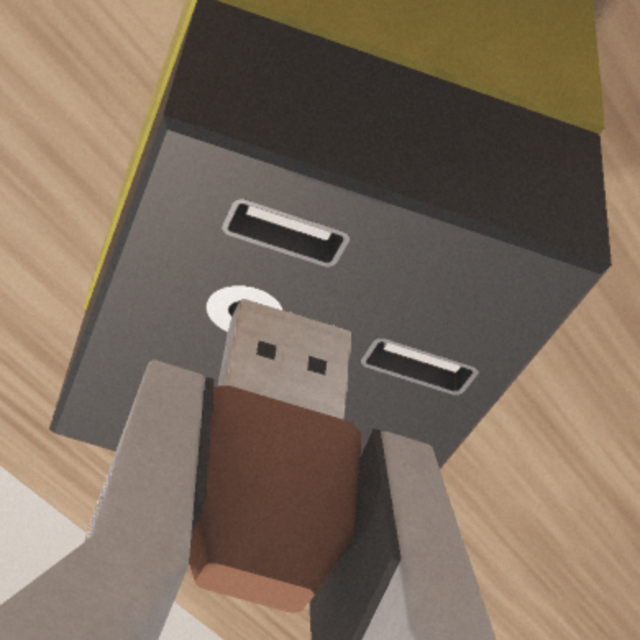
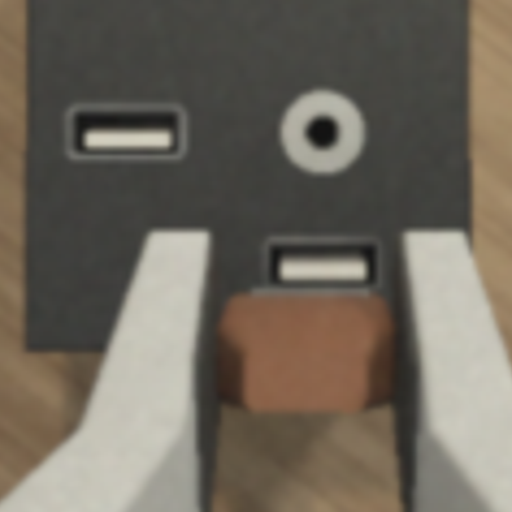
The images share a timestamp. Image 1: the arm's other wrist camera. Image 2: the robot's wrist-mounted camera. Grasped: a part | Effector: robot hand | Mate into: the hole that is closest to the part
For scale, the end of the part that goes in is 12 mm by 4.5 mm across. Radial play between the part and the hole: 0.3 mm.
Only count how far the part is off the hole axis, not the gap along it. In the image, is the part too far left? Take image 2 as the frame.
Yes
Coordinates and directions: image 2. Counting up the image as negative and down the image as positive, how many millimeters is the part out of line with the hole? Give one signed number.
+2.4 mm
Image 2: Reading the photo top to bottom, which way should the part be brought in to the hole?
Toward the top
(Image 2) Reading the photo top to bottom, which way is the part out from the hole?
Toward the bottom
